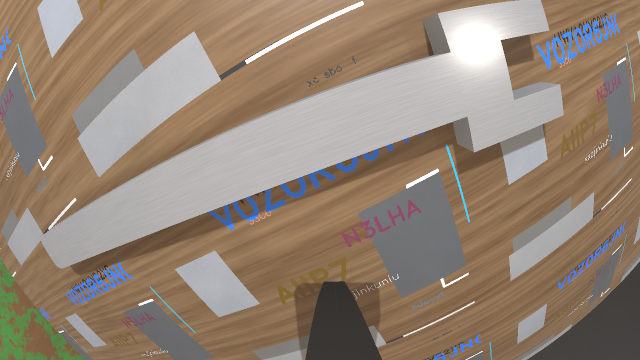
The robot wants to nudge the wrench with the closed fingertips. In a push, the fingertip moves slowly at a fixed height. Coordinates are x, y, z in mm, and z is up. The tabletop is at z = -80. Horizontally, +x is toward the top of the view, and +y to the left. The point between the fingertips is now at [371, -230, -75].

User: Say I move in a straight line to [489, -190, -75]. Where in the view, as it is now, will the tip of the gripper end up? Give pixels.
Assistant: [227, 11]

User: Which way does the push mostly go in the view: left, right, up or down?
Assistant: up

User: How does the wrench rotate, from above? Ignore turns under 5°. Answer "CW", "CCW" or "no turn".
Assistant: CCW

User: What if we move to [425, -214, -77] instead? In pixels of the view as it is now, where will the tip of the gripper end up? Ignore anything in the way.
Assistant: [295, 177]

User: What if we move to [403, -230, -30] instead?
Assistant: [347, 310]

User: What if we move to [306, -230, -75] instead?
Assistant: [330, 359]

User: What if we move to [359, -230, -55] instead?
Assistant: [335, 335]
